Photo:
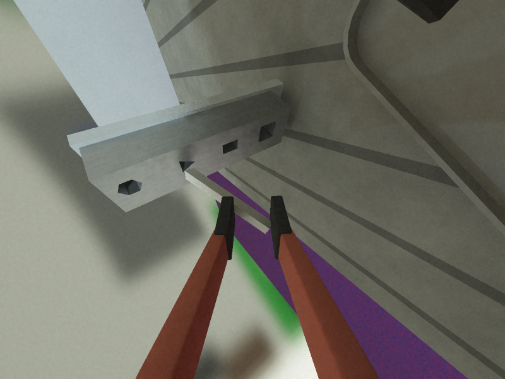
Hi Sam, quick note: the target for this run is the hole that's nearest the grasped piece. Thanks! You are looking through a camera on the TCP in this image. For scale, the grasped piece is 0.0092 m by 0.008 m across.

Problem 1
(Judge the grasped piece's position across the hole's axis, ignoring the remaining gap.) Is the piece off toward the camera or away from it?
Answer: away
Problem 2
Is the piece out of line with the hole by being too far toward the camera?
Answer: No
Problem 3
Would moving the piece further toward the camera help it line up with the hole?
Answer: Yes
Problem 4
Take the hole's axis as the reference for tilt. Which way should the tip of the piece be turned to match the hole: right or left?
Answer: Right
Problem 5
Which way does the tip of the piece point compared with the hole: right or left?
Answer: Left
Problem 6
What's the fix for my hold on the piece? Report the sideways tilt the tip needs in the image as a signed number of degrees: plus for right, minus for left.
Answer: 21°
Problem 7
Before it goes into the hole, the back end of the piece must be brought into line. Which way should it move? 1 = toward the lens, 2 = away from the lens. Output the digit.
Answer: 1
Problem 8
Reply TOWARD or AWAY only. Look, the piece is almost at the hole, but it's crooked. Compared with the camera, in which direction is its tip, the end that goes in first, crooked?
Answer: TOWARD
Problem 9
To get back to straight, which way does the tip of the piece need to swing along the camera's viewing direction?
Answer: Away from the camera
